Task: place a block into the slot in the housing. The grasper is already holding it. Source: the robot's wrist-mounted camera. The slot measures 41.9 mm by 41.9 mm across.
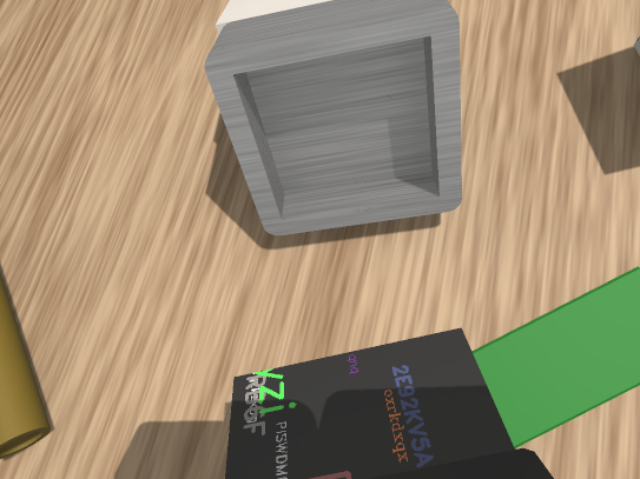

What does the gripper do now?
Swing the block's back end 6° to the left and 5° away from the viewer, pivoting on its leading end. Shift the block 0.7 mm to the left and 35.3 mm toward the viewer. Then push it straight in.
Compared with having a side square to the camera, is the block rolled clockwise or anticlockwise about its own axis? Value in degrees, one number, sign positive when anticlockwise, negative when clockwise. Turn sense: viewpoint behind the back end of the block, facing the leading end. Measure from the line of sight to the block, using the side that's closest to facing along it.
4
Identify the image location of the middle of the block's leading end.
[365, 417]
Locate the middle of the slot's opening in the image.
[345, 141]
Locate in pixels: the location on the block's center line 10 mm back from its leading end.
[374, 468]
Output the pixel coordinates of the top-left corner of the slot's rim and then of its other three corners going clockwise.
[232, 74], [430, 35], [439, 196], [281, 219]
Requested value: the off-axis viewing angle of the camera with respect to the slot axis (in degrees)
31
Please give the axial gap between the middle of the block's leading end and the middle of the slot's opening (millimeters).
48.8
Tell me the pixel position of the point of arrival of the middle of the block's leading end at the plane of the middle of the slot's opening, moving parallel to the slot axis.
[354, 247]
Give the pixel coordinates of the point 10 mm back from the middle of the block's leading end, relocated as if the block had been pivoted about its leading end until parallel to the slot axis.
[369, 471]
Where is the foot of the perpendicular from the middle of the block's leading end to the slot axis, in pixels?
[355, 305]
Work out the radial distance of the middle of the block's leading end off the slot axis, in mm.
35.3
